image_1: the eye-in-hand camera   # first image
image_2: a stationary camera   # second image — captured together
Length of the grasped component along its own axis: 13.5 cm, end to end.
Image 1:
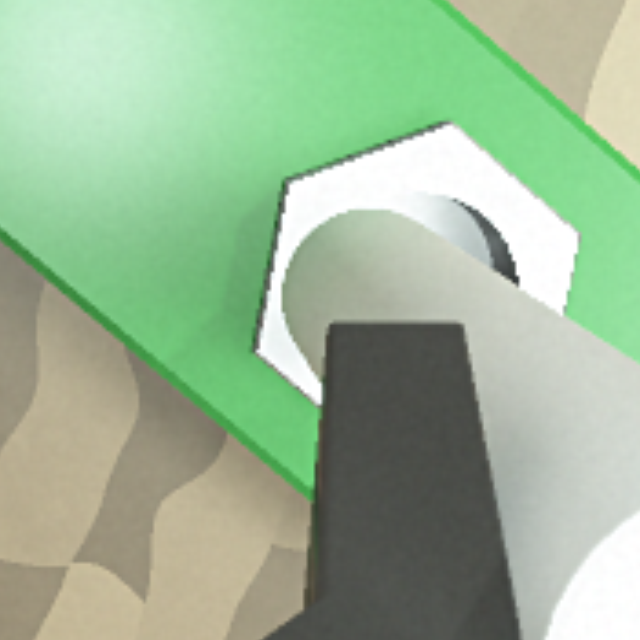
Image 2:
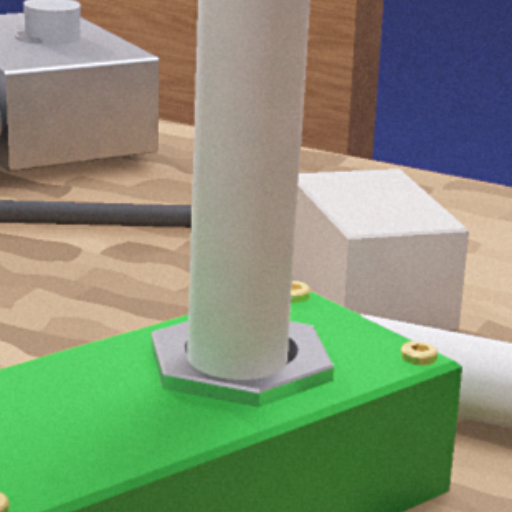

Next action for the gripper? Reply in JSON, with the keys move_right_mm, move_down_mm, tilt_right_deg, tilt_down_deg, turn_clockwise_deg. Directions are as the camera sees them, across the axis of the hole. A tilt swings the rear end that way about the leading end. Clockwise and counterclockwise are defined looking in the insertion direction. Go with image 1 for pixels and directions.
{"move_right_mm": 4.7, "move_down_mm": -0.1, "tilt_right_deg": 0, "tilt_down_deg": -1, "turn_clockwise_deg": 0}
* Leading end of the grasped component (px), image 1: (368, 295)
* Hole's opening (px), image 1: (417, 294)
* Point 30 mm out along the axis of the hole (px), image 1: (468, 330)
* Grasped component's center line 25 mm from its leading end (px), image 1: (402, 329)
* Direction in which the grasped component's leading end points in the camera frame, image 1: [0.01, -0.18, 0.98]
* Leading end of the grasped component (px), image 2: (237, 357)
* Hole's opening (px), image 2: (241, 347)
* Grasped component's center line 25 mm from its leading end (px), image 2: (244, 215)
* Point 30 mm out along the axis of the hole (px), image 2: (247, 177)
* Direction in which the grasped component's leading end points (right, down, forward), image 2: [-0.10, 0.88, 0.46]
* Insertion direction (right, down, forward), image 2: [-0.08, 0.89, 0.45]
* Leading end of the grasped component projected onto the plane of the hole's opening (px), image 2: (237, 359)
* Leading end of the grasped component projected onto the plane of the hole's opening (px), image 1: (368, 295)
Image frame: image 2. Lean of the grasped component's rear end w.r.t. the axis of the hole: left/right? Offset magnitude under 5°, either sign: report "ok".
ok
